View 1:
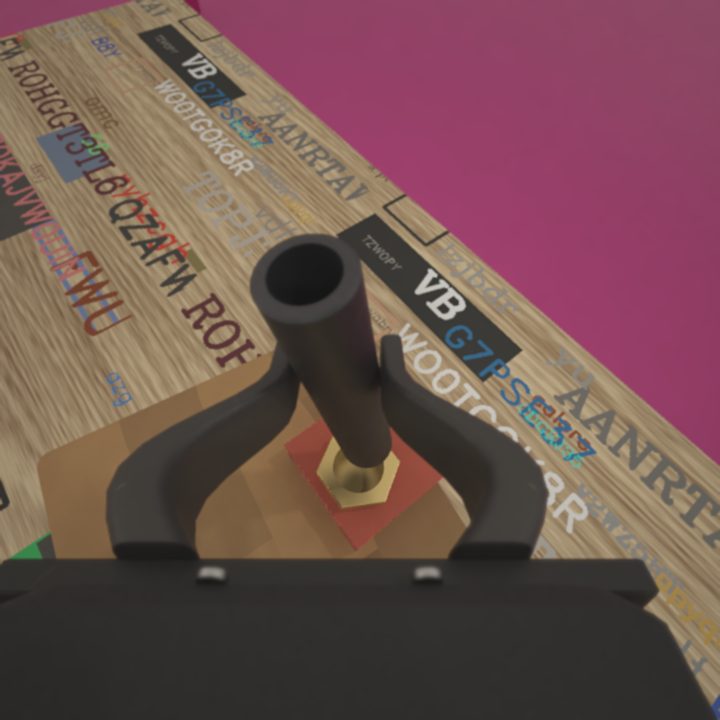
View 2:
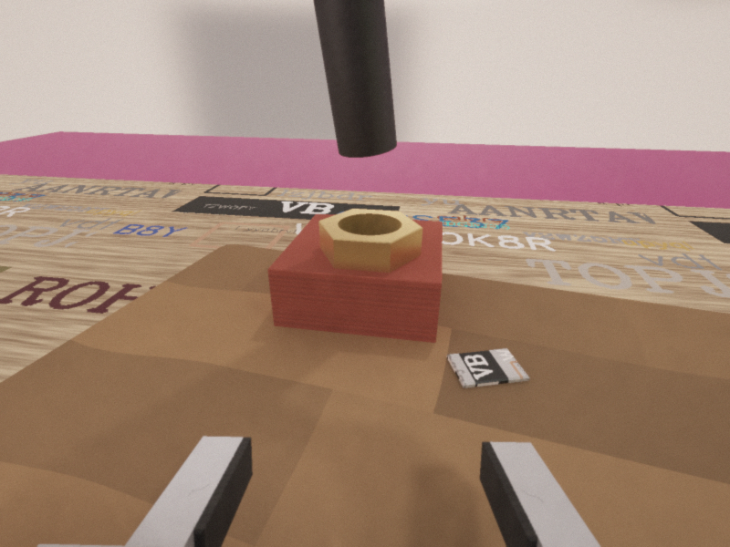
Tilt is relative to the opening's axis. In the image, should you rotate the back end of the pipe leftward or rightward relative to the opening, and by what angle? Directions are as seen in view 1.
Rightward, 10°
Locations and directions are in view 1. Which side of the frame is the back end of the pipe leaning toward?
Left
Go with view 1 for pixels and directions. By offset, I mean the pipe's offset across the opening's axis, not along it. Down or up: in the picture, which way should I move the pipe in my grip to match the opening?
down
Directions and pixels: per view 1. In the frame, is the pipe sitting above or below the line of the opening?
Above
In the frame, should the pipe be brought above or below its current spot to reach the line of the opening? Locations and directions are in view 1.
Below
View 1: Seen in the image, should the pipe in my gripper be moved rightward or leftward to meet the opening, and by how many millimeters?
Leftward, 2.5 mm
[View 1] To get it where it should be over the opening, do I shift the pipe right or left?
left
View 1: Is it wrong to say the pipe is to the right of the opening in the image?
No
